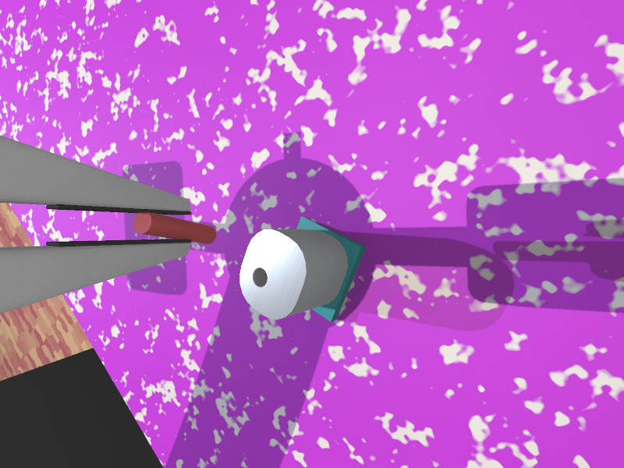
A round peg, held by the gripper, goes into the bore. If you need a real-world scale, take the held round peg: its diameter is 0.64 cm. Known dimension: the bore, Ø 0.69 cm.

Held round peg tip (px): (208, 234)
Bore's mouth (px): (259, 277)
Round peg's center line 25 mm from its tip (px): (155, 224)
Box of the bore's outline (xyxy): [253, 268, 266, 286]
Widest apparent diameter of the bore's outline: 18 px
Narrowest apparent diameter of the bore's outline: 13 px
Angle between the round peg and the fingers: 13.4°
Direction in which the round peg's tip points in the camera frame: [0.35, 0.12, 0.93]
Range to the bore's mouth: 14.2 cm
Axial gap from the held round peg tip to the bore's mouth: 19 mm
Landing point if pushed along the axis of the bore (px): (247, 234)
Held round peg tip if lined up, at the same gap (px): (221, 283)

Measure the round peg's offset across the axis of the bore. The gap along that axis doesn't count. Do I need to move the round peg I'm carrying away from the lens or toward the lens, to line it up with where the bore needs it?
I need to move it toward the lens.

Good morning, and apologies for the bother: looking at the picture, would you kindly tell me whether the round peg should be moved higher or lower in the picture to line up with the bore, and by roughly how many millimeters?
Lower, by 17 mm

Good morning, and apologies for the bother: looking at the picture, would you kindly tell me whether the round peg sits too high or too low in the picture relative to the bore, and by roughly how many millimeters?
Too high, by 17 mm

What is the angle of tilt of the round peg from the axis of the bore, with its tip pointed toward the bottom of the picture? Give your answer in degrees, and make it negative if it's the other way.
5.9

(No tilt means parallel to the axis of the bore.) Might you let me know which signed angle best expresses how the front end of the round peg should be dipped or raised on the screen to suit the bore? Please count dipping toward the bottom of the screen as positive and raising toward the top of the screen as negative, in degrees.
-5.9°

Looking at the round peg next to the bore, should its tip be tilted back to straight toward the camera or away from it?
Its tip should be tilted back toward the camera.

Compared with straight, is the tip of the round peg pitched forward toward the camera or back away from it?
The tip is pitched back away from the camera.
